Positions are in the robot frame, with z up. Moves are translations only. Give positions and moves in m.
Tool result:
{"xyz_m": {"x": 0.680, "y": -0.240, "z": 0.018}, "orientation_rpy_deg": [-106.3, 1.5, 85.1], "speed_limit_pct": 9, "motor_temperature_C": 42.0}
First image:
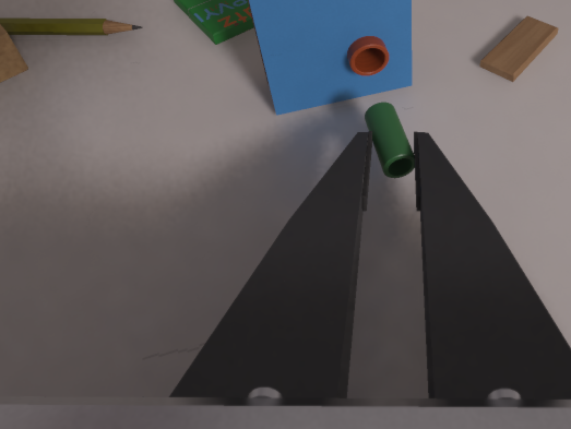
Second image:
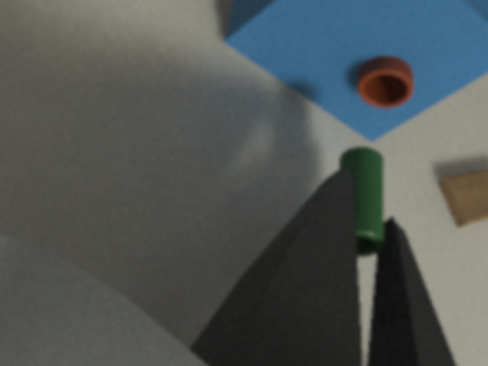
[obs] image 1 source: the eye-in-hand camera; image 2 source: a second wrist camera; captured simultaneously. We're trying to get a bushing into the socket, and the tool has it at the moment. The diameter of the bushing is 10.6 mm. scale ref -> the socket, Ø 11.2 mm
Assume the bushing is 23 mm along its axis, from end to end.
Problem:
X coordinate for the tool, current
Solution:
0.680
